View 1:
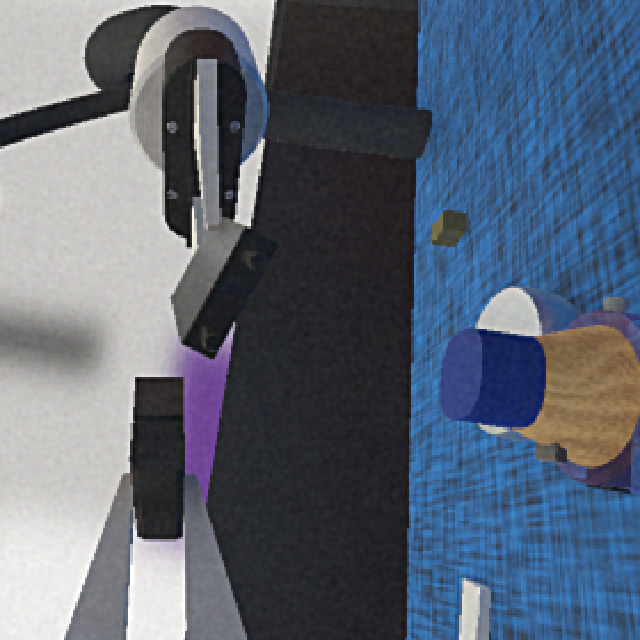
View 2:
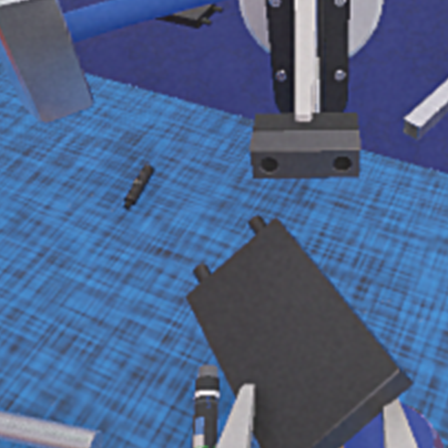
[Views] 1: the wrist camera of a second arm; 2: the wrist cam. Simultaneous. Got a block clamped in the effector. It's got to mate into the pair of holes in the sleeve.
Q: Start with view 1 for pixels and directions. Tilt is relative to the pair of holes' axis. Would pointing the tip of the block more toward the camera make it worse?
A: Yes
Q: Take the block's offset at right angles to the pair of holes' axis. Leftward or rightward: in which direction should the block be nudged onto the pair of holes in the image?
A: Leftward
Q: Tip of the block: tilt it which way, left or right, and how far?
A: 4° to the left
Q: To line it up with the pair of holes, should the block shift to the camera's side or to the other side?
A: the other side
